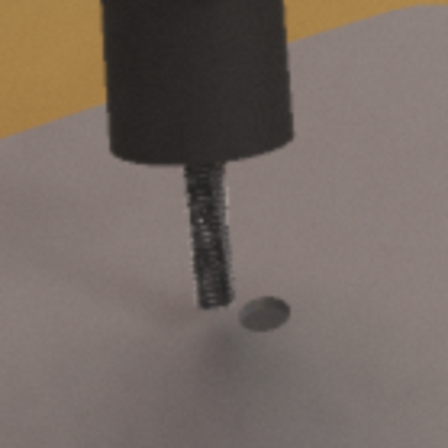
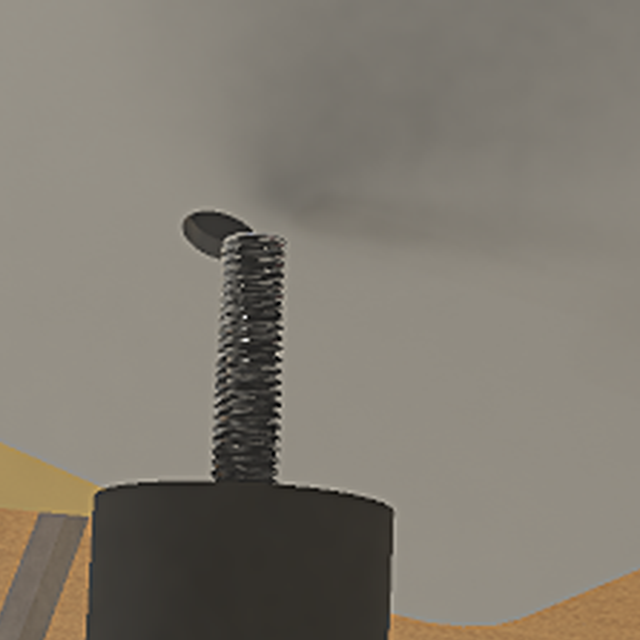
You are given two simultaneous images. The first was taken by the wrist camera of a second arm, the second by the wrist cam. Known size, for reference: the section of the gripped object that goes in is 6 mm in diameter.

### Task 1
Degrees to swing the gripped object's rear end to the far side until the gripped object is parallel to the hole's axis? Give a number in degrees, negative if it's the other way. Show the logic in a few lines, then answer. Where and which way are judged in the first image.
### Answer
If it were straight, the gripped object would be seen about 50° from end-on
It's seen about 70° from end-on
Its rear end leans 70 - 50 = 20° to the far side, so its tip points to the near side
Final answer: -20
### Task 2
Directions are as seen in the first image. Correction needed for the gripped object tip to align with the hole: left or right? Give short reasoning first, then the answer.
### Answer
Tip at (215, 304), hole at (264, 314)
Gap along the axis ≈ 3.2 mm
Pushed straight in, it lands at (218, 321)
Its miss has a component of 46.1 px left
Scale that way ≈ 7.07 px/mm
Offset = 46.1 / 7.07 = 6.5 mm
Final answer: Right
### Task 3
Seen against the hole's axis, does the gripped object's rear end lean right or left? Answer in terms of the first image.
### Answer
Right
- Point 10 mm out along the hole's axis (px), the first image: (254, 259)
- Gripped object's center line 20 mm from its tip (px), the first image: (203, 165)
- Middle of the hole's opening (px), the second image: (220, 236)
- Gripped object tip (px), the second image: (255, 242)
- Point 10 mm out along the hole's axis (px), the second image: (189, 323)
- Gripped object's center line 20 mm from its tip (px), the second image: (245, 465)
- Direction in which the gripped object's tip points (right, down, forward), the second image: [0.05, -0.96, 0.27]
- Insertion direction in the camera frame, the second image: [0.28, -0.81, 0.51]
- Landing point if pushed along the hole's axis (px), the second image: (265, 214)
